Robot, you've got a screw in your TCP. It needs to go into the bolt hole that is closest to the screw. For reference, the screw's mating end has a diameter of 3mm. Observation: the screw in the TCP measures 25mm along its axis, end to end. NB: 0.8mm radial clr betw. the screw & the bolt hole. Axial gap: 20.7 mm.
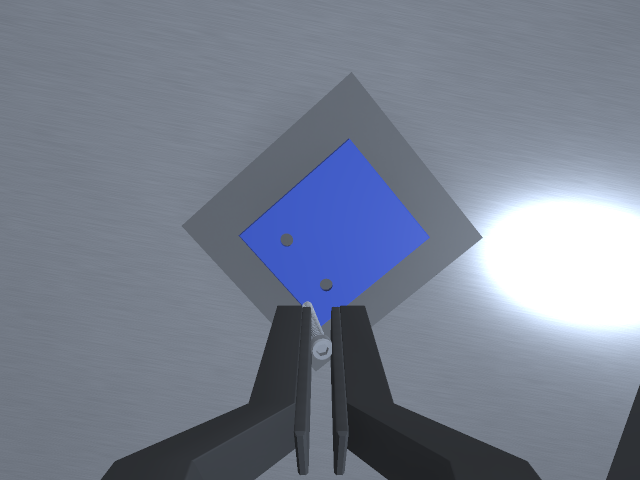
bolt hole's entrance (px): (326, 285)
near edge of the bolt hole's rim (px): (326, 278)
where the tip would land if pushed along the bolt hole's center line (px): (309, 285)
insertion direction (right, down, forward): [0.00, -0.13, 0.99]

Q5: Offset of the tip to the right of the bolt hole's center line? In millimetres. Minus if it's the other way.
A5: -5.7
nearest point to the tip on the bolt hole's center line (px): (327, 305)
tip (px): (307, 306)
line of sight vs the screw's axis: 22 deg
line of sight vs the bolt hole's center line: 16 deg
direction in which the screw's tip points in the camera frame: [-0.17, -0.15, 0.97]
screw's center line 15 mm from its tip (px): (315, 329)

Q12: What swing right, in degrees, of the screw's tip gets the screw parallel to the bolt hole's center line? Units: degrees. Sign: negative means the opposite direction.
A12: 10

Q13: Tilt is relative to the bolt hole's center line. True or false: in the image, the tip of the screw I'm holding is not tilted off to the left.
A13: False
